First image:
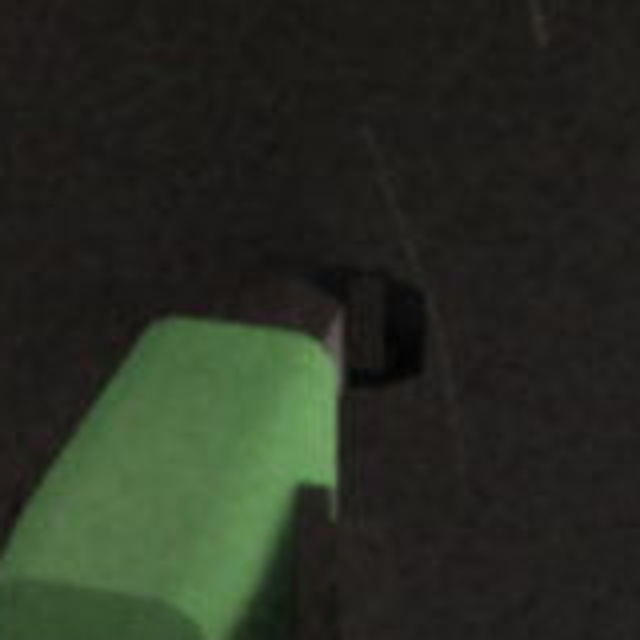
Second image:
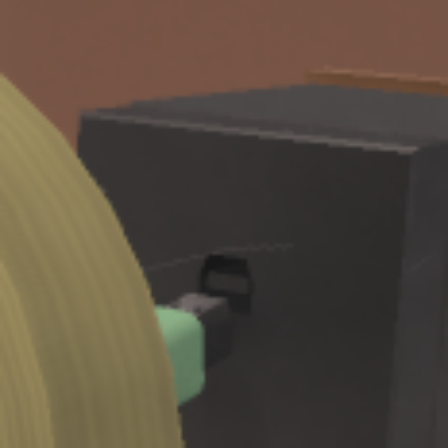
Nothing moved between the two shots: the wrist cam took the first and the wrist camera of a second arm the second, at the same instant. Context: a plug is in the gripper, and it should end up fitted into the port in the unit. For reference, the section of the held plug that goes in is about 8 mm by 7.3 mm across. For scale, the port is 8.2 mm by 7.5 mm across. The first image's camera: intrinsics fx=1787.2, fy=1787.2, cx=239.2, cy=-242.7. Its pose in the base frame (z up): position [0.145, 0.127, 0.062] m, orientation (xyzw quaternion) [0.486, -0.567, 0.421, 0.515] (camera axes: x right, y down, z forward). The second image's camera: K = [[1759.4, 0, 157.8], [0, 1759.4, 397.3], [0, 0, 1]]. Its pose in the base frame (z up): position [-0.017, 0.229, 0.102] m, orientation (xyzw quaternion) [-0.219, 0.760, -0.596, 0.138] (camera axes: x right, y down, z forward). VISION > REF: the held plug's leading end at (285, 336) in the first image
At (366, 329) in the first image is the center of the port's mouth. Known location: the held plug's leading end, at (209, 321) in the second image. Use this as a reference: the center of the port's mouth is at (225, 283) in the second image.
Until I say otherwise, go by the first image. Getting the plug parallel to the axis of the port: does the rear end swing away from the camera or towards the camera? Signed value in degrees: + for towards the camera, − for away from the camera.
-1
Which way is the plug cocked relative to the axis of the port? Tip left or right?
Right
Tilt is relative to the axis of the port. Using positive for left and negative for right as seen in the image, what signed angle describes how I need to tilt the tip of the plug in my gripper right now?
8°
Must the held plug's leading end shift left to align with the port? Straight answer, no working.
No
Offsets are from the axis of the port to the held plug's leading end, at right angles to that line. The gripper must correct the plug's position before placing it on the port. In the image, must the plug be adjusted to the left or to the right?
To the right
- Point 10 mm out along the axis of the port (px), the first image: (357, 412)
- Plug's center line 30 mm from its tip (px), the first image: (141, 621)
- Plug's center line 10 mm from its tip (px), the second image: (170, 343)
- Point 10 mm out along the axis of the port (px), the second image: (189, 294)
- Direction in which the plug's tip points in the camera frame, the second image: [0.53, -0.31, 0.79]
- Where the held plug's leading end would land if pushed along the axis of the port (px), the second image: (218, 318)
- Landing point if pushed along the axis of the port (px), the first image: (289, 315)
